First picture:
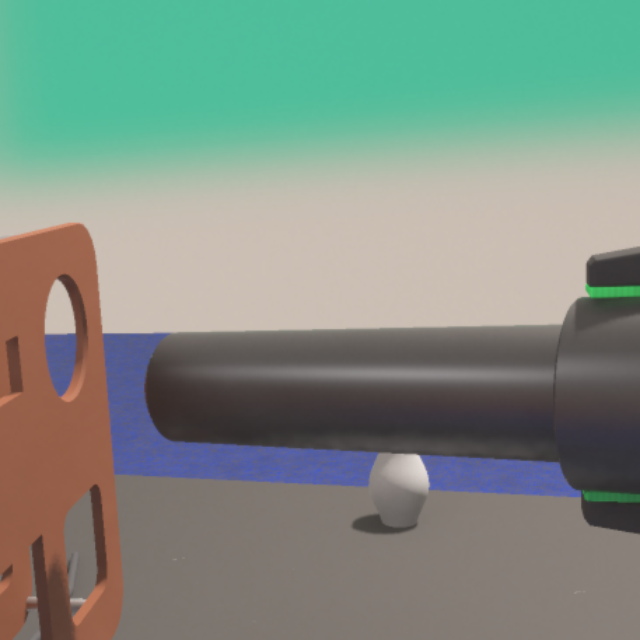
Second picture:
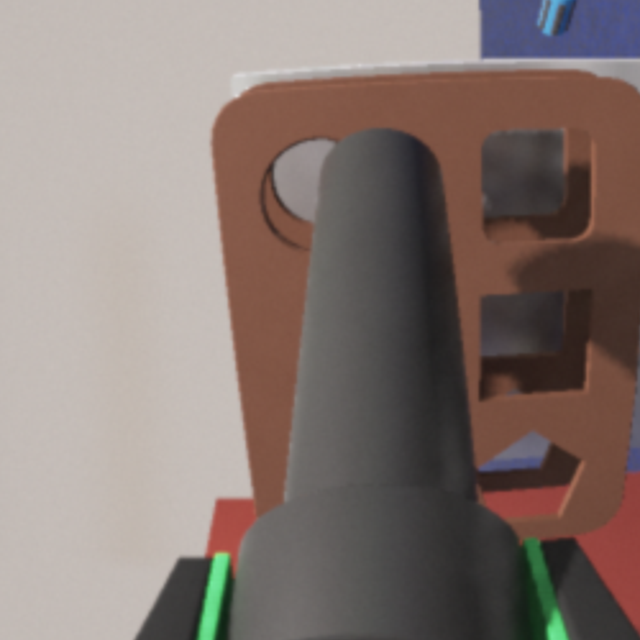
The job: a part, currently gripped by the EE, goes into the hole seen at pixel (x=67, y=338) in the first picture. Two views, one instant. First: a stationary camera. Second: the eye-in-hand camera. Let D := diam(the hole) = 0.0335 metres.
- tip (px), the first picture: [172, 386]
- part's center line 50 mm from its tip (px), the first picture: [334, 389]
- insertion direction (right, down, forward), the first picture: [-0.96, 0.01, 0.29]
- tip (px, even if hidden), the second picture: [381, 178]
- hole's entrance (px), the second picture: [321, 197]
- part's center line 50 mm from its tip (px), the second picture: [381, 308]
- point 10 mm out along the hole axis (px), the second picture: [320, 205]
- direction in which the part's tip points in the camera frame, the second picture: [0.05, -0.65, 0.76]
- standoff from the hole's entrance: 26 mm
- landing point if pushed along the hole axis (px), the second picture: [377, 160]
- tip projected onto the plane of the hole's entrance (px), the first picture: [84, 388]
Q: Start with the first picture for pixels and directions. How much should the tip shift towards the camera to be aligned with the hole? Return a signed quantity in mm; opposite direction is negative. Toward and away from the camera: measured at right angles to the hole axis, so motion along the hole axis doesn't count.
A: 13
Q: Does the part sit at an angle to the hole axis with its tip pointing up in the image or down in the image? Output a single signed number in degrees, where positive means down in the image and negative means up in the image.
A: -1.0
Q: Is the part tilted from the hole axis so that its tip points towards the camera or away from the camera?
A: away
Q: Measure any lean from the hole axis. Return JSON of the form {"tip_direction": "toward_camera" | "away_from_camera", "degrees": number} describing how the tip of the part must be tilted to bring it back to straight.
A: {"tip_direction": "toward_camera", "degrees": 20.2}
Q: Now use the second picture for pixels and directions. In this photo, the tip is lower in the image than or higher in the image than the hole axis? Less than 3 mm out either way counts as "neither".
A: higher
